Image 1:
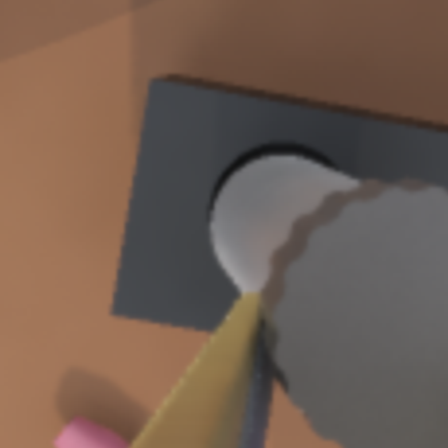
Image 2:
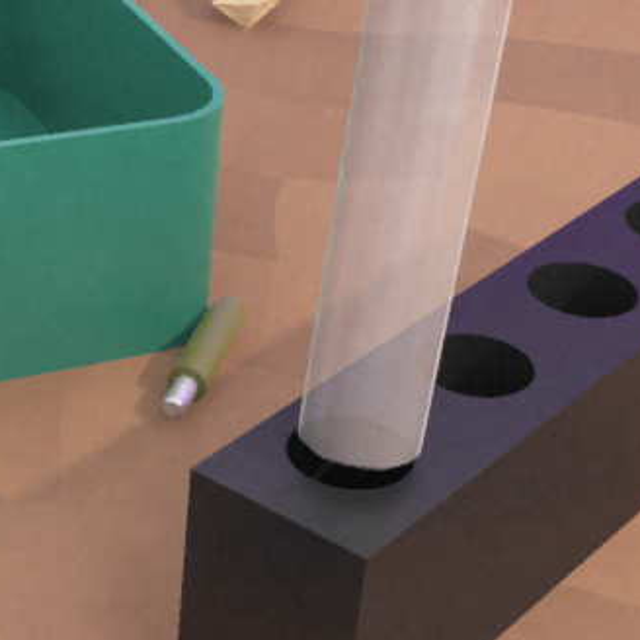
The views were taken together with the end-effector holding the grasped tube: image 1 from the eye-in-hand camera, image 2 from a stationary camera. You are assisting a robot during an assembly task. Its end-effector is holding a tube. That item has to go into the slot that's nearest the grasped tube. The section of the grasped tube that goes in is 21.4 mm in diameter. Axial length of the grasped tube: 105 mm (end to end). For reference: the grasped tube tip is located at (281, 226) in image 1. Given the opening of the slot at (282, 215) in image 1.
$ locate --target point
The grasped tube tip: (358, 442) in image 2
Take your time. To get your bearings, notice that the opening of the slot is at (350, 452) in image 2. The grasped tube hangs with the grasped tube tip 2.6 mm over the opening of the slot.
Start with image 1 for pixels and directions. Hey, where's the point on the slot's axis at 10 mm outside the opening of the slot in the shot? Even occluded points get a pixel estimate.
(282, 221)

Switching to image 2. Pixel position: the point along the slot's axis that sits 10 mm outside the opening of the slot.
(357, 403)

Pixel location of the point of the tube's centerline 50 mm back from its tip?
(410, 162)

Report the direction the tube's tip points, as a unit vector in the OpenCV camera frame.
[-0.12, 0.85, 0.52]

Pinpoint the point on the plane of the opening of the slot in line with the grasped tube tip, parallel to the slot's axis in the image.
(357, 455)

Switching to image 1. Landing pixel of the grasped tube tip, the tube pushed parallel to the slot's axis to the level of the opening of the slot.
(281, 224)

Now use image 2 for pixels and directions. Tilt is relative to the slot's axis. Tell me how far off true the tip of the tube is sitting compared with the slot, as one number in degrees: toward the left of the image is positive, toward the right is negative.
2°

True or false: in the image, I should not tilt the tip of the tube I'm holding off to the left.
True

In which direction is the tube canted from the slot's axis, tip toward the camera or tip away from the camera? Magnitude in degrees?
Toward, 7°

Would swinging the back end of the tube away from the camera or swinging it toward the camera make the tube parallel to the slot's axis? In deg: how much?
Toward, 7°

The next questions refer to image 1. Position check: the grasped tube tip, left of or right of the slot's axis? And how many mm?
0 mm
